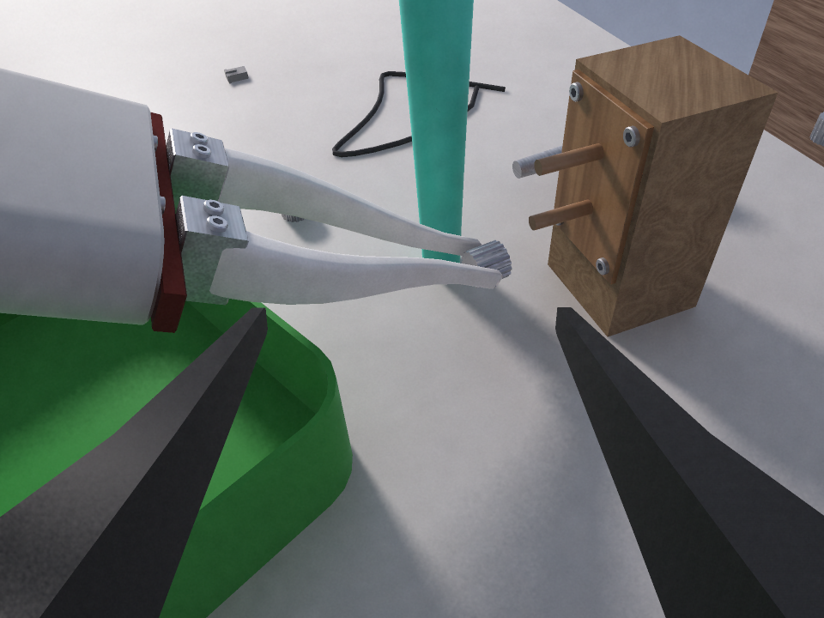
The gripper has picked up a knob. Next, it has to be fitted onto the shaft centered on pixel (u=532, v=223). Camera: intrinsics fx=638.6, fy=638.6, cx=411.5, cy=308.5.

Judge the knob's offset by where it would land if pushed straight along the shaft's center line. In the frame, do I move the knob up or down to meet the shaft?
up
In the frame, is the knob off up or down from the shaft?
down
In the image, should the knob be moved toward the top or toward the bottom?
Top
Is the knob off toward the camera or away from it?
away
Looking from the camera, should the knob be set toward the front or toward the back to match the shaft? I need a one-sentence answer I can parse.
It should be set toward the front.
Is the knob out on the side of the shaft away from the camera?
Yes
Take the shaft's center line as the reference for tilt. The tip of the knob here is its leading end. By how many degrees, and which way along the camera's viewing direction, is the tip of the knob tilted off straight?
4° away from the camera
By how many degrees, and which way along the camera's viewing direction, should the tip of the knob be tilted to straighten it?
4° toward the camera
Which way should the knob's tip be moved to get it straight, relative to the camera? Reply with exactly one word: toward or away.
toward
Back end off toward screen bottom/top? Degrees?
Toward screen bottom, 4°
